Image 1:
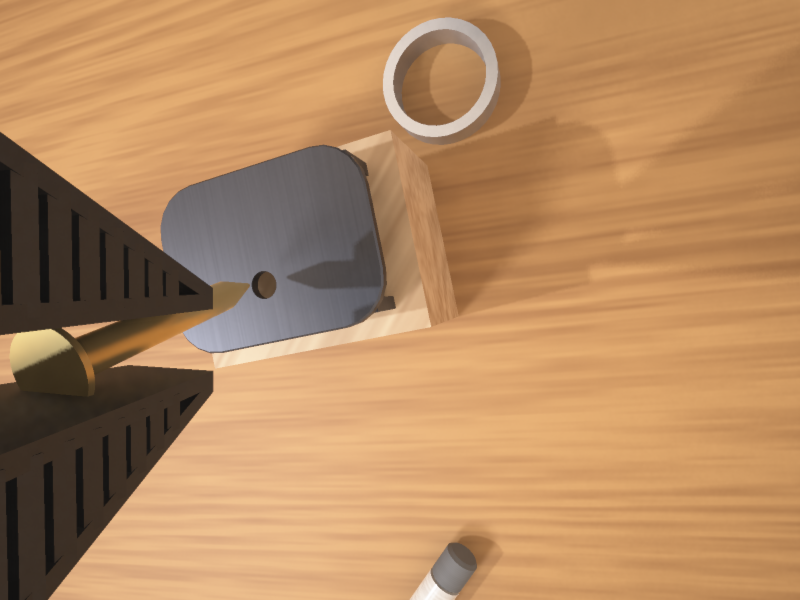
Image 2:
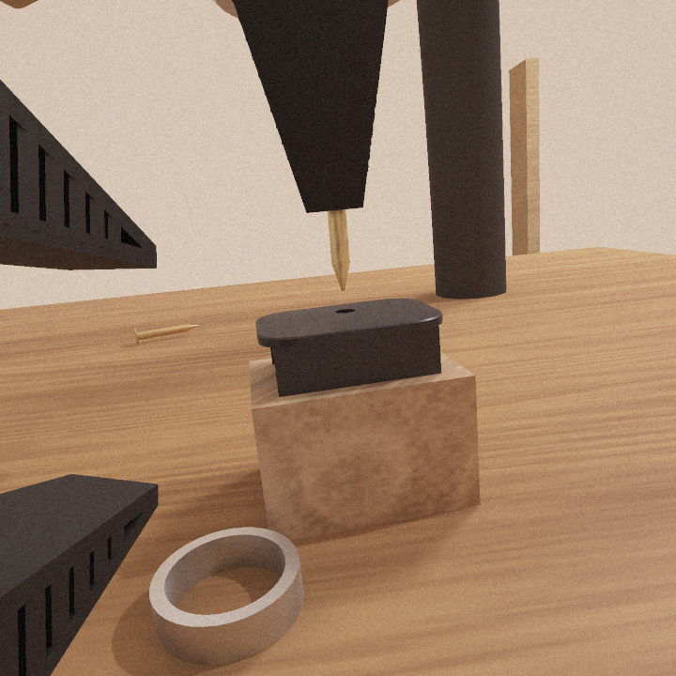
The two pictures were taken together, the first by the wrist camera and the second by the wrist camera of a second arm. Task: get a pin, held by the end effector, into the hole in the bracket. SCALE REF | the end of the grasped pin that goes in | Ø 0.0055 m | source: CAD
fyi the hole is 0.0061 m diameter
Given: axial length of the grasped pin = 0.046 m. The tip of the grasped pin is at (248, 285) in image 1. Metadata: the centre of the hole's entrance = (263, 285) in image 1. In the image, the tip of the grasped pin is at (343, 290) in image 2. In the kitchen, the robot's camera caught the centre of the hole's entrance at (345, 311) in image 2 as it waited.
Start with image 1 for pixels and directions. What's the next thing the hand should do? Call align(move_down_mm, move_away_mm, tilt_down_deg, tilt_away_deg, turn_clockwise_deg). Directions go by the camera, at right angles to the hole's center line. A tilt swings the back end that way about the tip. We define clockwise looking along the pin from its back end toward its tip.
align(0.0, 0.0, -13, 0, 0)
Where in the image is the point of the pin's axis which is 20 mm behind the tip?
(184, 313)
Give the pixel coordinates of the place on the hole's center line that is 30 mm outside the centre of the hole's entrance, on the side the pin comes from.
(165, 286)
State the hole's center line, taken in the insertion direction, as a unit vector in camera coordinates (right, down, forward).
[0.29, -0.04, 0.96]
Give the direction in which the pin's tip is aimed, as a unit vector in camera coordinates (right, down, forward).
[0.29, -0.26, 0.92]
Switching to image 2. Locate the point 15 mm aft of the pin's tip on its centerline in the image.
(339, 240)
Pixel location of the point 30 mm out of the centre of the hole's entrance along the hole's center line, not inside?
(335, 208)
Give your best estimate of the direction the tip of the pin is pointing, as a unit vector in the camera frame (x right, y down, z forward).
[0.08, 1.00, 0.01]
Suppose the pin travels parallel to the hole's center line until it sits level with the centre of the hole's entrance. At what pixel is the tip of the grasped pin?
(345, 311)
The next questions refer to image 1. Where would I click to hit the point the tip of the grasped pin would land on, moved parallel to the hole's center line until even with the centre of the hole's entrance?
(264, 285)
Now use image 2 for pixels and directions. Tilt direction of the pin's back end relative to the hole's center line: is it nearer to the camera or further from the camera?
further
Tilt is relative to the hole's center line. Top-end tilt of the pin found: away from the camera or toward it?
The top end is tilted 13° away from the camera.
